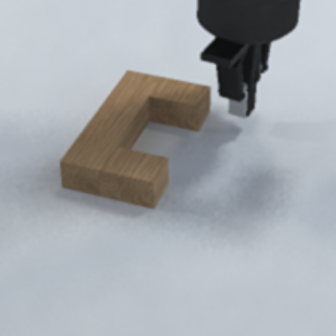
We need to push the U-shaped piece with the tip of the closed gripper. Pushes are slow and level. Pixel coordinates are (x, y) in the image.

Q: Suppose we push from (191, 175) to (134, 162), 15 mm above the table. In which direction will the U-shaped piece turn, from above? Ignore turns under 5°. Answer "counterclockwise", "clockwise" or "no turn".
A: clockwise
